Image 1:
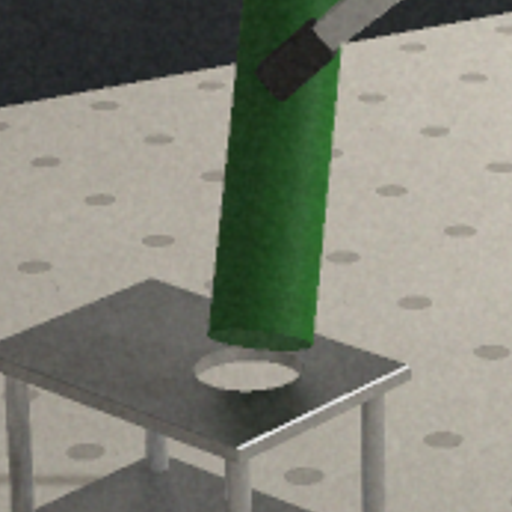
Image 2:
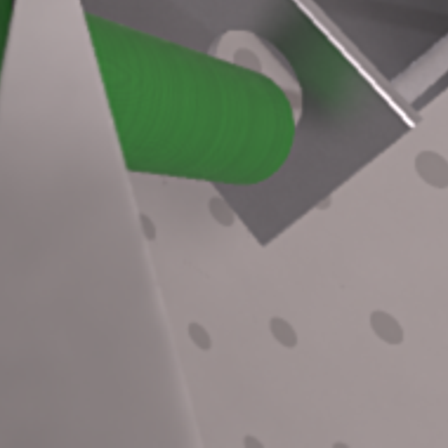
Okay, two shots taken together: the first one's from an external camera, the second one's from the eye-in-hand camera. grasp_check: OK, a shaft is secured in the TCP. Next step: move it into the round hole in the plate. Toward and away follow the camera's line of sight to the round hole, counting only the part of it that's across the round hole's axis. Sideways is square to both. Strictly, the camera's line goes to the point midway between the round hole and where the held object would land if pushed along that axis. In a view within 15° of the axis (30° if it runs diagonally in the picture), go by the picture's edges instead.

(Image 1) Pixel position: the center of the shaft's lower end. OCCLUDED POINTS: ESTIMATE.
(260, 340)

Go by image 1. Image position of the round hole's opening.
(248, 368)

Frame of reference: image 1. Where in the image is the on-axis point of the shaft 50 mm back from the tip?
(284, 98)

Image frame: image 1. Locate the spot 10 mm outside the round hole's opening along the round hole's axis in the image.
(247, 322)

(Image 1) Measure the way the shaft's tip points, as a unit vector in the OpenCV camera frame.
[-0.10, 0.96, -0.25]

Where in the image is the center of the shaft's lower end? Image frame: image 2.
(241, 126)

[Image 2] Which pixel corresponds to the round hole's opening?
(252, 83)

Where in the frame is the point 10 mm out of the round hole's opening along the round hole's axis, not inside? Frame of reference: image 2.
(221, 105)

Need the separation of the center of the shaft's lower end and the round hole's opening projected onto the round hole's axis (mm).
7.9 mm

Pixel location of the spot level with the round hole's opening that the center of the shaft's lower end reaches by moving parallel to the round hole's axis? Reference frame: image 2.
(265, 108)

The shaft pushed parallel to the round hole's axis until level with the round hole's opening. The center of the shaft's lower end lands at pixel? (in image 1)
(261, 377)

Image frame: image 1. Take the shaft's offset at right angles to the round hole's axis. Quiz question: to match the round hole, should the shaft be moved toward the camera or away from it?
Away from it

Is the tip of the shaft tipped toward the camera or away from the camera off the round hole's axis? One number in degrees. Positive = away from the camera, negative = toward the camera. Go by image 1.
-33.3

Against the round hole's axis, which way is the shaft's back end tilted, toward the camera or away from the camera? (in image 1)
away
